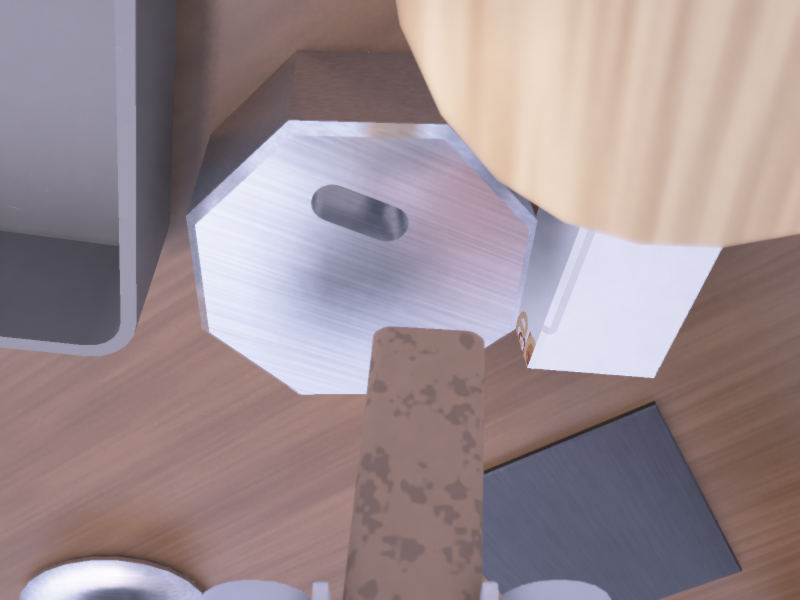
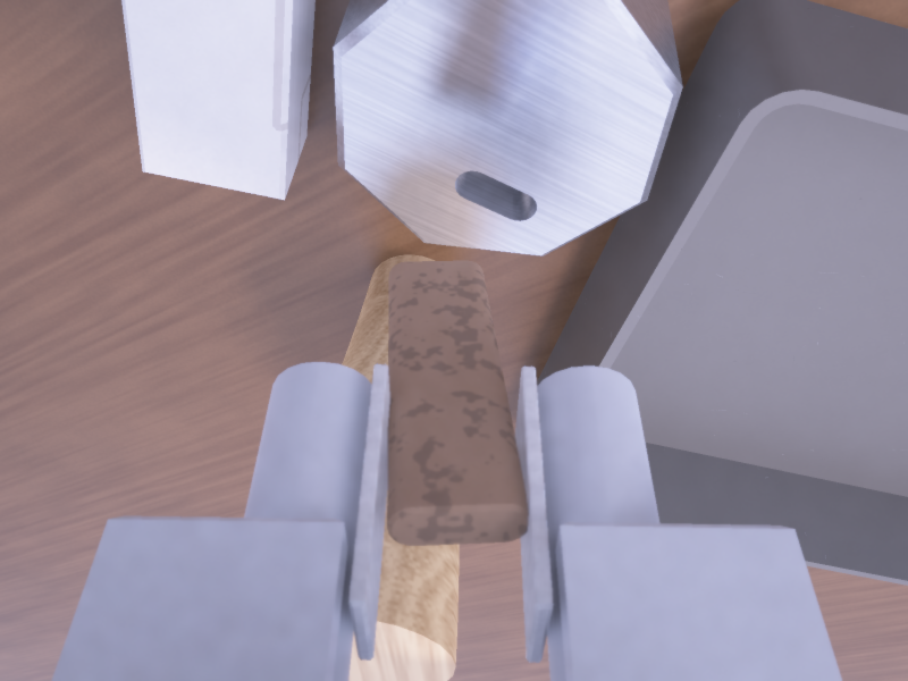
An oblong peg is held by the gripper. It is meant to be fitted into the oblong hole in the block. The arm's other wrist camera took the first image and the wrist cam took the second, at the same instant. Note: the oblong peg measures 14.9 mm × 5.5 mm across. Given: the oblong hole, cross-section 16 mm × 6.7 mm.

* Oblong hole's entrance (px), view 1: [360, 213]
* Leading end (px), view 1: [428, 337]
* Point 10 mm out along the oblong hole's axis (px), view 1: [362, 250]
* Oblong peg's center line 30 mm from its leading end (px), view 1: [414, 568]
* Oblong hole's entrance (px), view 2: [496, 196]
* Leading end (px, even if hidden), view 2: [436, 275]
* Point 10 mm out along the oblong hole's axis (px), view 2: [493, 233]
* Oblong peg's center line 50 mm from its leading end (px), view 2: [457, 498]
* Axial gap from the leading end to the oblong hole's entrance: 25.4 mm
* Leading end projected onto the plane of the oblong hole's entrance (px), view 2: [450, 175]
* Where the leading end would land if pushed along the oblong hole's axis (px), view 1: [413, 233]
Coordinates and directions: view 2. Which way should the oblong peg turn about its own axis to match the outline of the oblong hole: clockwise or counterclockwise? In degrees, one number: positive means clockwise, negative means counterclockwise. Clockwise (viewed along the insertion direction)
26
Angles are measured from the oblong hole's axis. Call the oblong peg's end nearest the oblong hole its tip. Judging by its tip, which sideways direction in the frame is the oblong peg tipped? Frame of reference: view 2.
Left
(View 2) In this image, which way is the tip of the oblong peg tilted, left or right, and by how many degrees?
Left, 7 degrees
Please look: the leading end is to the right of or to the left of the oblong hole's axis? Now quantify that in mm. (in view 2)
Left, 8.5 mm
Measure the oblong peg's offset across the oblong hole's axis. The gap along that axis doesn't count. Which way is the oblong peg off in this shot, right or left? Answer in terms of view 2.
It's off to the left.
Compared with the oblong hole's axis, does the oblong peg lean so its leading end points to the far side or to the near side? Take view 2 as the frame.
Far side
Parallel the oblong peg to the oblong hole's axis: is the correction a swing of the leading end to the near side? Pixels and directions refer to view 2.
Yes
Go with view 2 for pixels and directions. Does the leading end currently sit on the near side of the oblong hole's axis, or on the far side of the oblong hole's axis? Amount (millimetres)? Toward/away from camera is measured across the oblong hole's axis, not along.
Near side, 3.5 mm
